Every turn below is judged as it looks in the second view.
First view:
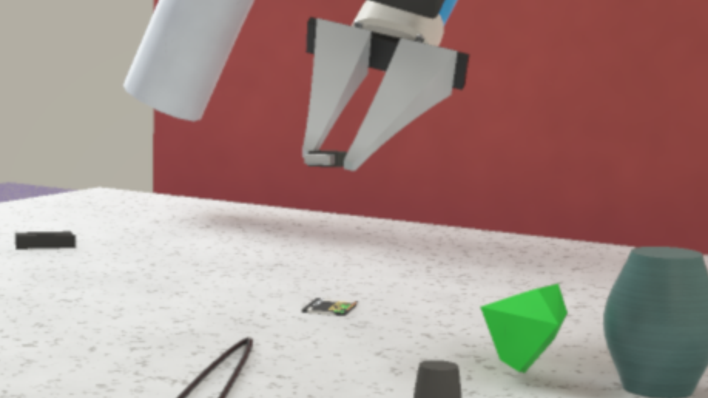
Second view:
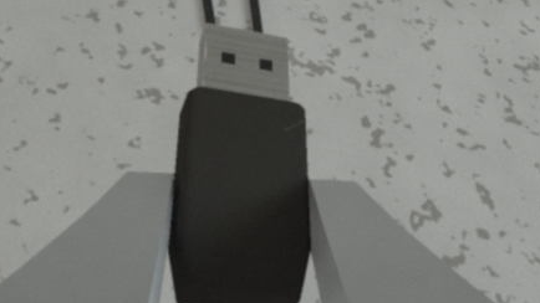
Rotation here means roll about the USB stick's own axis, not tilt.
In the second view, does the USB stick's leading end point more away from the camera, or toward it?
away
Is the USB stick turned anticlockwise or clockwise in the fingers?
clockwise
